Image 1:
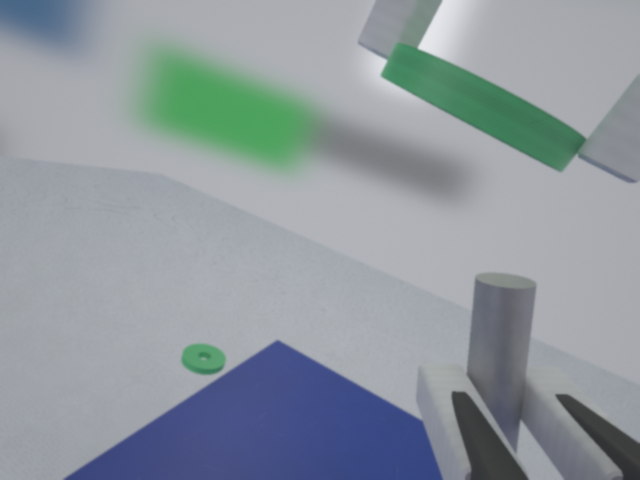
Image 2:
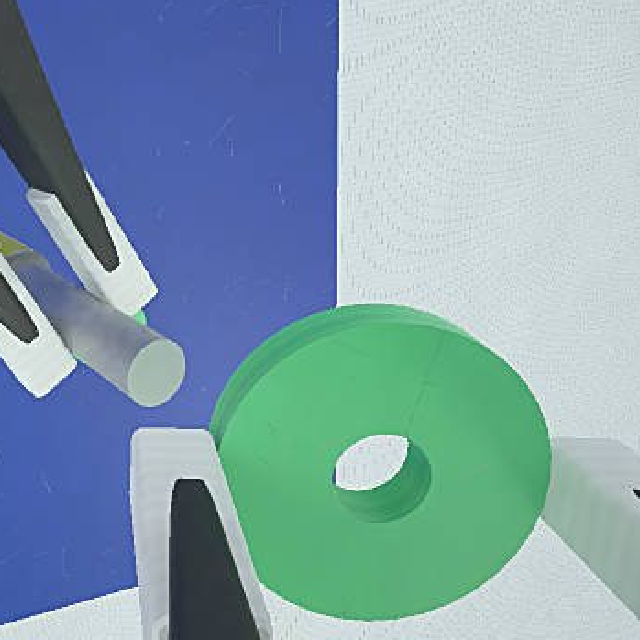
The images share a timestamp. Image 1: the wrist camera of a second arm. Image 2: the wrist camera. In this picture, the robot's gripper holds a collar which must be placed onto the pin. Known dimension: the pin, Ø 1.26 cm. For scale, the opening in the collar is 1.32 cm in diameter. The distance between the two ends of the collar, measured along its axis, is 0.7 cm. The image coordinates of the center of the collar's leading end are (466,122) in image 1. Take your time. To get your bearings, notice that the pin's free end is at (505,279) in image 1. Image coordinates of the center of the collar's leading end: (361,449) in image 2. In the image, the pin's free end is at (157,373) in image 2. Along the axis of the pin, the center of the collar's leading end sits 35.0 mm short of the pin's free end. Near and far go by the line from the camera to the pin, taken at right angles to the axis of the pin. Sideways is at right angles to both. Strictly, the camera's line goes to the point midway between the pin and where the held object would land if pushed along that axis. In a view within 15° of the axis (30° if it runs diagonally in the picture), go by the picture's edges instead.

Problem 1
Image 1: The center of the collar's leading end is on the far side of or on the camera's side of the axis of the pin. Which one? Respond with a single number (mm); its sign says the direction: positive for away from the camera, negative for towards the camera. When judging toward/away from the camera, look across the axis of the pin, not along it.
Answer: 1.5

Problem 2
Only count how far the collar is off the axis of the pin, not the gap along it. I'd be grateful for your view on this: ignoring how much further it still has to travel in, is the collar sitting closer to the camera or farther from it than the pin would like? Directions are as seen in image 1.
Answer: farther

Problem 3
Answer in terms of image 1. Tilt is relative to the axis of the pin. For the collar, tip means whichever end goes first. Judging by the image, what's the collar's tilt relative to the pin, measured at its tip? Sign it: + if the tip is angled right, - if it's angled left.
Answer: -29.1°

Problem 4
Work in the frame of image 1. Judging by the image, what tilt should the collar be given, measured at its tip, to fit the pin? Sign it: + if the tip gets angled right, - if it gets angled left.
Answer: 29.1°

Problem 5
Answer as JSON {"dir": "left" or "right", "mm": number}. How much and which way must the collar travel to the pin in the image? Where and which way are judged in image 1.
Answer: {"dir": "right", "mm": 10.9}

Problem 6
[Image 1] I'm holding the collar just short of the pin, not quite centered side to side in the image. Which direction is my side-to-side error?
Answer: Leftward.

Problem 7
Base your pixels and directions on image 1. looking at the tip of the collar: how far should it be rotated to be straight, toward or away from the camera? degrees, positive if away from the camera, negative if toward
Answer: -5.2°

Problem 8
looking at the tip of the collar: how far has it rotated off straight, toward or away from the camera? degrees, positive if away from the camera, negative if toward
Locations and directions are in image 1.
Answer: +5.2°
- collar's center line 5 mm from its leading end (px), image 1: (480,101)
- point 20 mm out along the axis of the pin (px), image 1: (514,191)
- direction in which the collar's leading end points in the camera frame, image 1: [-0.43, 0.80, 0.42]
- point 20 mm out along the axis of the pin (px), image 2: (231,423)
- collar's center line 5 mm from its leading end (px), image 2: (375,469)
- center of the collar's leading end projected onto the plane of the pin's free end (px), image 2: (205,358)
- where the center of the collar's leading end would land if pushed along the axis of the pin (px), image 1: (455,272)

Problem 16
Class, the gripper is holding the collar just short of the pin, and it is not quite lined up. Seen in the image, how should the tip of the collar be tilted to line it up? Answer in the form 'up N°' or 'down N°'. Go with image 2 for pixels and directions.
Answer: down 17.6°

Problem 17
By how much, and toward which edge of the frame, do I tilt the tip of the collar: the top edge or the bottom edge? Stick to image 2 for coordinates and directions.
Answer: 17.6° toward the bottom edge
